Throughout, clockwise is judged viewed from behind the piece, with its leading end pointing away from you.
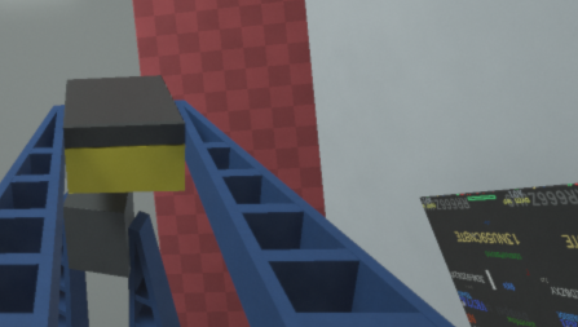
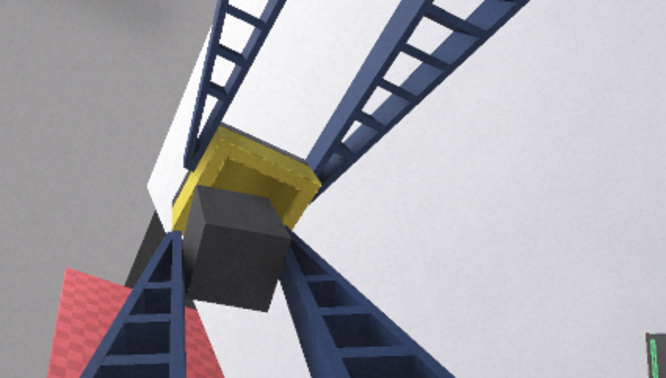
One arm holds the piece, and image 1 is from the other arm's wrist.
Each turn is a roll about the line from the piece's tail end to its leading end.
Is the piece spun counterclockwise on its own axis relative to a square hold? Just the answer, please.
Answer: No
